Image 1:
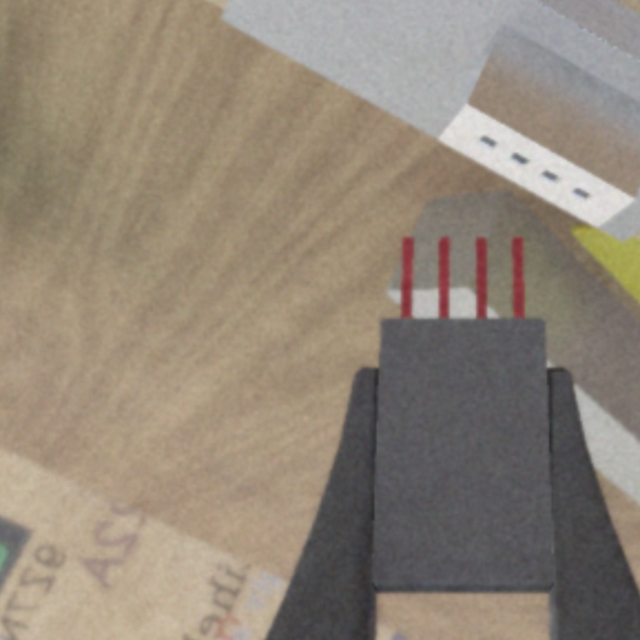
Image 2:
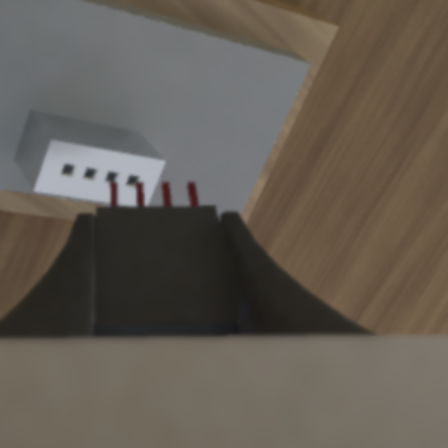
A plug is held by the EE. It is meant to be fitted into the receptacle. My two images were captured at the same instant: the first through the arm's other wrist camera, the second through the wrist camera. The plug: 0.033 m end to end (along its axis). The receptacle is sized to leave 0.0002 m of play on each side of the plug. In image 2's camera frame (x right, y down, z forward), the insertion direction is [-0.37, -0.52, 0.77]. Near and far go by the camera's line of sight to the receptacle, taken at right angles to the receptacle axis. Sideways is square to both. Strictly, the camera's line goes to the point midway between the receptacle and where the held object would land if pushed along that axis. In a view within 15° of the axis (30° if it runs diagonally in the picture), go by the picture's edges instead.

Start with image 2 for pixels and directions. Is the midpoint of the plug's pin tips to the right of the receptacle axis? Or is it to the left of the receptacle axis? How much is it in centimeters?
0.48 cm right

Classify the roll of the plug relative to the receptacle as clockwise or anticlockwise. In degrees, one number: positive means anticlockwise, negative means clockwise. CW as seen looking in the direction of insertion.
21

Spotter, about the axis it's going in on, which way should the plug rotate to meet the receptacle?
Clockwise

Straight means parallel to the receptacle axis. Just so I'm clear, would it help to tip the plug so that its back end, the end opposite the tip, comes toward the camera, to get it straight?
No

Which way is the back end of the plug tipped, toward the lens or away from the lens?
Toward the lens

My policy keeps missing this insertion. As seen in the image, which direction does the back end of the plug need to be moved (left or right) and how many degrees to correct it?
Right, 17 degrees

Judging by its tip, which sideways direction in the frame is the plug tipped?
Right
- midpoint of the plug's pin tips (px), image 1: (462, 239)
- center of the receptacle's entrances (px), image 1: (535, 168)
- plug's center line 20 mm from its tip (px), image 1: (462, 440)
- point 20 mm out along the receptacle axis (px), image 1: (461, 347)
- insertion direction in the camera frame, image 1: [0.36, -0.84, 0.41]
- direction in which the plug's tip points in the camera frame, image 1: [0.00, -0.91, 0.42]
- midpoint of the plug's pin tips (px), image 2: (152, 185)
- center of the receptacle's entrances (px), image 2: (101, 175)
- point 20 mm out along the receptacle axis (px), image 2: (157, 250)
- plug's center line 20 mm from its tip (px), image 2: (159, 269)
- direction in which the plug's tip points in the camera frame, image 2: [-0.01, -0.54, 0.84]
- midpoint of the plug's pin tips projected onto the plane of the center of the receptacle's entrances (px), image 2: (128, 156)
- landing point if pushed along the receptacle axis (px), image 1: (493, 167)
